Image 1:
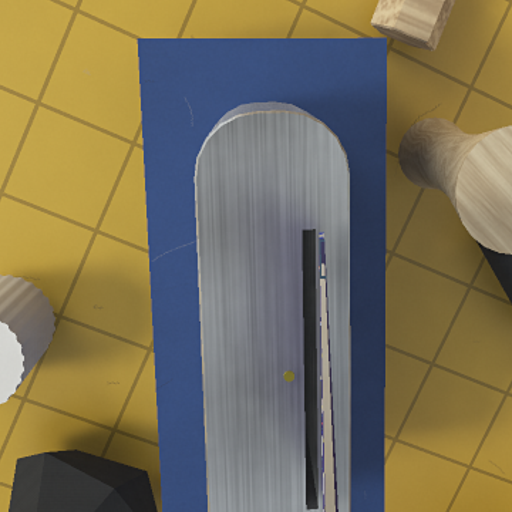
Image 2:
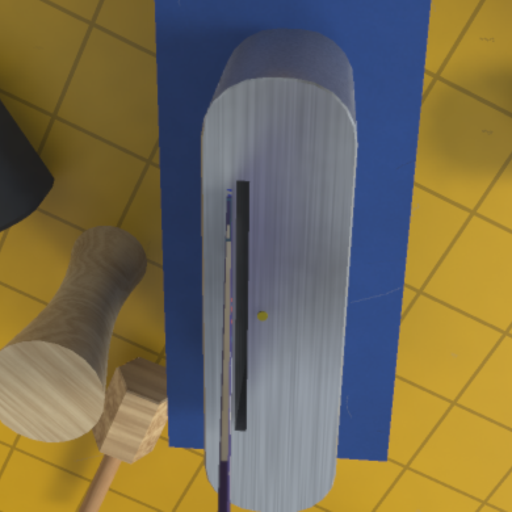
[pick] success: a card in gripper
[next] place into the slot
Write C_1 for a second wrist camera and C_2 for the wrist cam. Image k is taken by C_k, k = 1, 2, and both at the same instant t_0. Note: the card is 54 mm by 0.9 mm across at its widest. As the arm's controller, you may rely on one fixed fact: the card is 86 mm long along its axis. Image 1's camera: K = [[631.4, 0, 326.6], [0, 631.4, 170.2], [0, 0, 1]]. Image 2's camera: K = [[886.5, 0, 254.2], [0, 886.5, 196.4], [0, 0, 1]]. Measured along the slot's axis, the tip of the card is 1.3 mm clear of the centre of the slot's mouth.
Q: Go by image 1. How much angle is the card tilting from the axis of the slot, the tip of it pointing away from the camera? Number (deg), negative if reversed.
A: -1
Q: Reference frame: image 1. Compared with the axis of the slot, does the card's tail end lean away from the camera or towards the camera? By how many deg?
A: 1° away
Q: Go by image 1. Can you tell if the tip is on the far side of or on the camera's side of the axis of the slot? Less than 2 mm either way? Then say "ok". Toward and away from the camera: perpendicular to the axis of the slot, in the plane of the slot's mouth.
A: ok
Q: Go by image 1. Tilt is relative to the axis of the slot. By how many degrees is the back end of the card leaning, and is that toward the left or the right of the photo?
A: 6°, toward the left.
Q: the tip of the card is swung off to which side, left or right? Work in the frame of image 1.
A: right
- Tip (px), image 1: (323, 372)
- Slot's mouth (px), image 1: (310, 374)
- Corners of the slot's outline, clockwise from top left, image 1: (301, 229), (315, 229), (318, 508), (306, 509)
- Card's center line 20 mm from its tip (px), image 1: (325, 438)
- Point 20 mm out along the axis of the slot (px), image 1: (322, 434)
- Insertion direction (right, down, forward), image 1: [-0.12, -0.15, 0.98]
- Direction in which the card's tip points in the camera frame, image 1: [-0.02, -0.19, 0.98]
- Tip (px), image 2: (229, 320)
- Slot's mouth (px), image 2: (241, 314)
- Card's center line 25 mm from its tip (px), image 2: (227, 396)
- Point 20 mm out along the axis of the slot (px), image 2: (230, 376)
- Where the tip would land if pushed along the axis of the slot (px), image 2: (229, 317)
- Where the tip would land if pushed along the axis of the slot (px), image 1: (322, 369)
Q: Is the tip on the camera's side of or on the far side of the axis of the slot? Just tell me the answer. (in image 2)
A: Far side
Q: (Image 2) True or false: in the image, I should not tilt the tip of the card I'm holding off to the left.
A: True
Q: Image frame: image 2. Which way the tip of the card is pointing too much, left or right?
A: It points too much to the left.
